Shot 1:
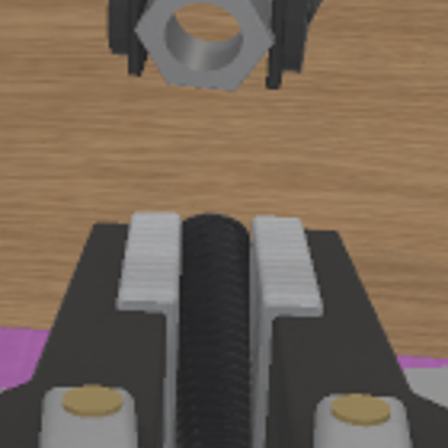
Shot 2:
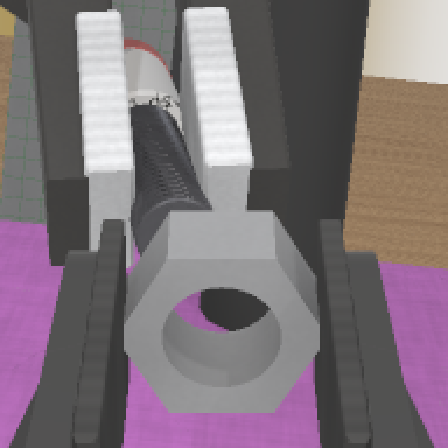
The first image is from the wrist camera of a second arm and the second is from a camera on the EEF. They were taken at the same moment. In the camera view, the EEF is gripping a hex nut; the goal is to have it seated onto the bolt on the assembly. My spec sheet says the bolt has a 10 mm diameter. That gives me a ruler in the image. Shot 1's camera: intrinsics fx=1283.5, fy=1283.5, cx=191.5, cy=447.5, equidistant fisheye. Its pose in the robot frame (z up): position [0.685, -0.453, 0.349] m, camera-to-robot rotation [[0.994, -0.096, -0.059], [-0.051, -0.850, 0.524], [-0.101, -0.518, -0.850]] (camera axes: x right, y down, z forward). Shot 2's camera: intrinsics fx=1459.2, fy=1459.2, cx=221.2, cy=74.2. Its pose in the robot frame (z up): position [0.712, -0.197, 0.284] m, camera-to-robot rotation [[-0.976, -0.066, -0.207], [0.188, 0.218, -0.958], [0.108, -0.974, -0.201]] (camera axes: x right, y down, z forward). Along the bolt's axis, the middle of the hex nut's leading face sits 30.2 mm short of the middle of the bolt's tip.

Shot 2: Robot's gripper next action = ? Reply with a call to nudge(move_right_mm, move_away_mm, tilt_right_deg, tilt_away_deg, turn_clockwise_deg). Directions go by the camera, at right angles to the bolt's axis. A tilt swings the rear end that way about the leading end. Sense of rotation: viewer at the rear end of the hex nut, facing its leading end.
nudge(-2.6, 6.8, 11, -6, 0)
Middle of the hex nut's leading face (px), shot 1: (203, 37)
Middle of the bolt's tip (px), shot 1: (210, 239)
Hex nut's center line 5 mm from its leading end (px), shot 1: (208, 20)
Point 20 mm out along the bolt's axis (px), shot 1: (206, 128)
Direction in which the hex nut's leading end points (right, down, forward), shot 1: [-0.13, 0.72, -0.68]
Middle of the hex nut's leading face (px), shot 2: (221, 285)
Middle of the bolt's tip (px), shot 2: (178, 238)
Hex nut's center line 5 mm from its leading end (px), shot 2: (221, 315)
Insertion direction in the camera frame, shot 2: [-0.15, -0.26, 0.95]
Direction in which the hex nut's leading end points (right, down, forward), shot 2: [0.00, -0.41, 0.91]
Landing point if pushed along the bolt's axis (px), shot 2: (181, 177)
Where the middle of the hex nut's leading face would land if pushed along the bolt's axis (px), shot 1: (208, 196)
